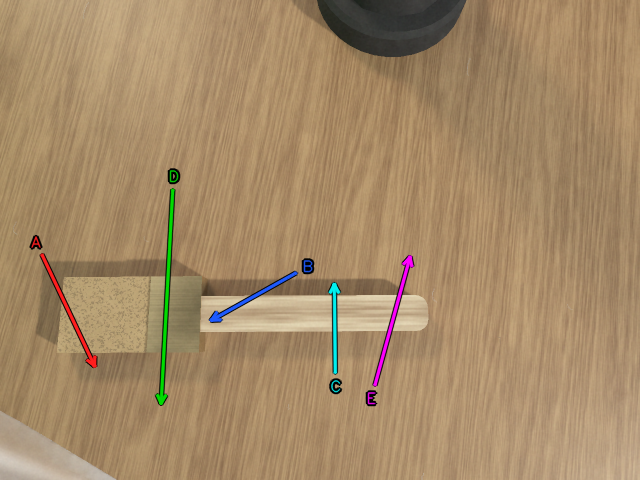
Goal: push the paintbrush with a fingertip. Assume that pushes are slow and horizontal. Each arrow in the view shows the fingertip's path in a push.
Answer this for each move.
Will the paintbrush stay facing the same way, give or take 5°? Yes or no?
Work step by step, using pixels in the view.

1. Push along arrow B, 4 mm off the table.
Center of mass: (215, 314)
Path: (295, 273) to (211, 320)
Looking along the push, its line passes 1 mm left of the center of mass.
The fingertip meets that side 61° from head-on, so it slides along it, and the force ends up left of the center of mass.
That turns it clockwise.
Answer: No
